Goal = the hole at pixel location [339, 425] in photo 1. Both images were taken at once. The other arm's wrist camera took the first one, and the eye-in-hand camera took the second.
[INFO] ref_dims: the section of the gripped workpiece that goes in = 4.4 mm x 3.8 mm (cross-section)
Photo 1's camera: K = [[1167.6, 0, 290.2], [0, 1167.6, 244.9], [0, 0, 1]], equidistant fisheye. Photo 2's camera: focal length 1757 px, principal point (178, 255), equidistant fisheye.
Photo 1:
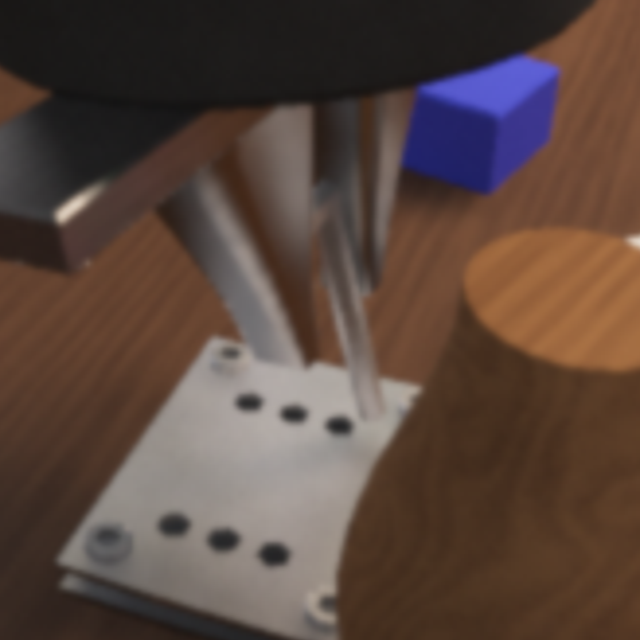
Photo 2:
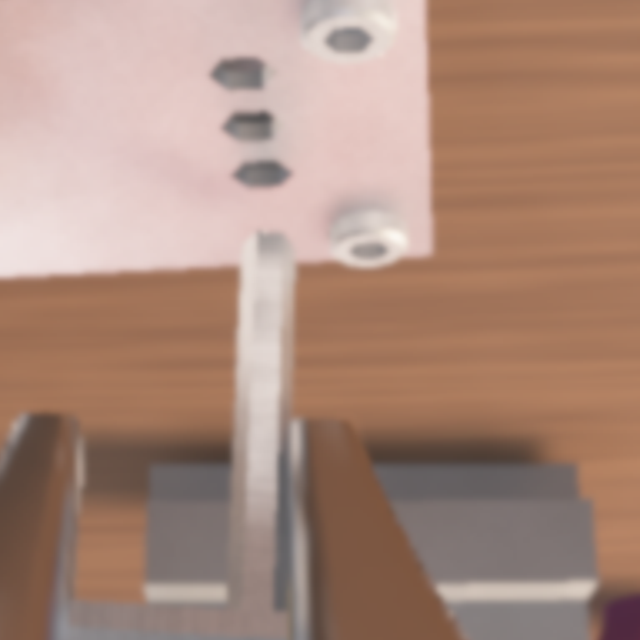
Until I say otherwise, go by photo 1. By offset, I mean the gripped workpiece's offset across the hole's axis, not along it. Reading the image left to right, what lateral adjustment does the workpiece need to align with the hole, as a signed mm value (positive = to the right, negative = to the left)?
-5 mm
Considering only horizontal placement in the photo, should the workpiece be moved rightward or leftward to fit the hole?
It should be moved leftward.
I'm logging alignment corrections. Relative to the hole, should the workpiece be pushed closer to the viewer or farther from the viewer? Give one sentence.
It should be pushed farther from the viewer.
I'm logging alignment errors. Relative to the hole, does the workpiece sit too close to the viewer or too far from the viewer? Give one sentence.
It sits too close to the viewer.
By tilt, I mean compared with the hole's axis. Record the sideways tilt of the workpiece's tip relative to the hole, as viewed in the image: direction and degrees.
Right, 15°
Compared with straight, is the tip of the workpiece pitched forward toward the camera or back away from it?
The tip is pitched forward toward the camera.
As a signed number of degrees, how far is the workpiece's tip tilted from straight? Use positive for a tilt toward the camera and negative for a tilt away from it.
+3°
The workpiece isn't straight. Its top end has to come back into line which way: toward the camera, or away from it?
toward
